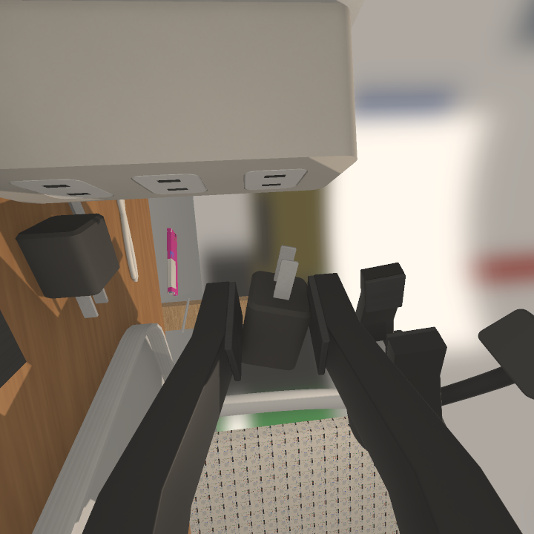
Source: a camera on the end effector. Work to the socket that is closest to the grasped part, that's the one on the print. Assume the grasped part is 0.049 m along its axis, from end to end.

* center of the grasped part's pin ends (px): [289, 253]
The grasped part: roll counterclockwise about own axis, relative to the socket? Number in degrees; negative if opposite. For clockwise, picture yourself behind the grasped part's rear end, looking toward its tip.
5.4
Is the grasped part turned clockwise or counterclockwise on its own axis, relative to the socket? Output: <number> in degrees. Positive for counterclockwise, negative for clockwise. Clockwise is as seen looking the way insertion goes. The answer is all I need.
5.4
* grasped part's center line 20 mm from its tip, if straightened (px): [292, 304]
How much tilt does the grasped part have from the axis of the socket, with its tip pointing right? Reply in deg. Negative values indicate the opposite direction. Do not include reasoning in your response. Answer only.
15.2
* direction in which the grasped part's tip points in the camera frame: [0.18, -0.87, -0.47]
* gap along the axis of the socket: 29.0 mm
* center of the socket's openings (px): [273, 180]
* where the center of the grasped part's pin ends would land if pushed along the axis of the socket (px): [284, 177]
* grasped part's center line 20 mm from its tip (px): [279, 295]
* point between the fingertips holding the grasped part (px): [273, 297]
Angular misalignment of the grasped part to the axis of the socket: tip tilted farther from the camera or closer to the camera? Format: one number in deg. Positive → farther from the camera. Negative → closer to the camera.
-24.6
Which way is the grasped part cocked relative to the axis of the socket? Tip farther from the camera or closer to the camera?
closer
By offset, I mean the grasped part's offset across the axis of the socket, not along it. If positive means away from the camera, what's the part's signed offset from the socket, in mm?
-3.3 mm
